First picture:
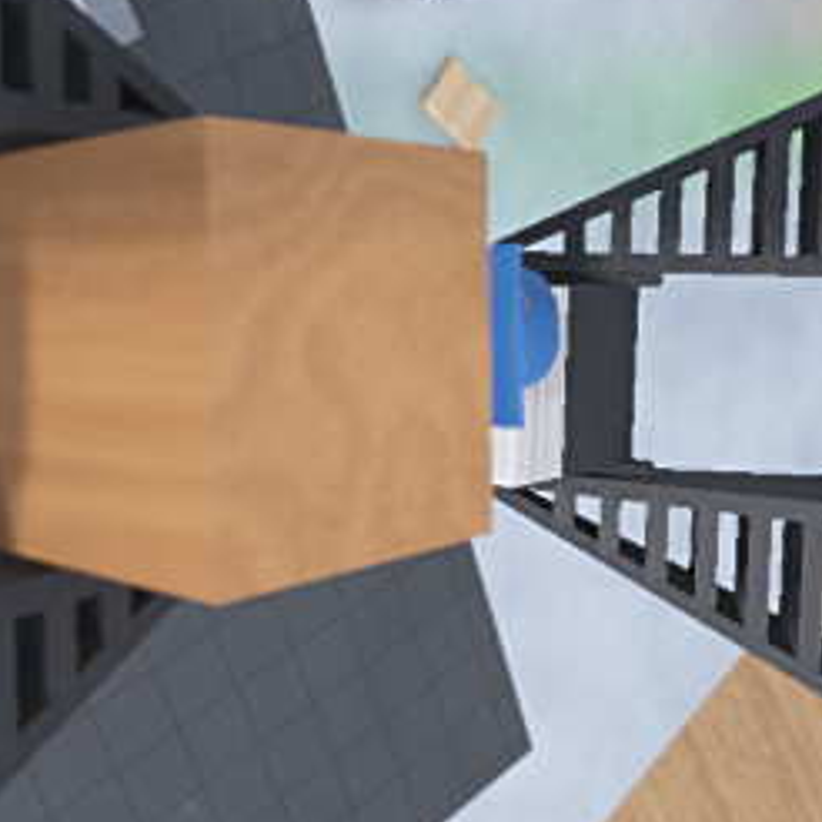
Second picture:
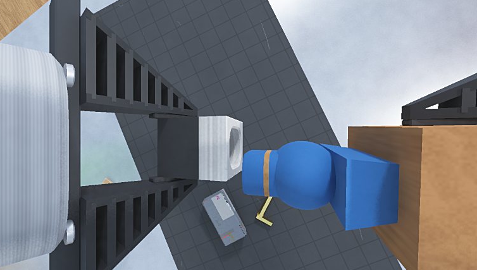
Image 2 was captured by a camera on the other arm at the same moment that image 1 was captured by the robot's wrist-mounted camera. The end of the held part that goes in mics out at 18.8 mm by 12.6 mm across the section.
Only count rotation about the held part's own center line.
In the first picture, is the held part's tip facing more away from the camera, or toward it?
Away
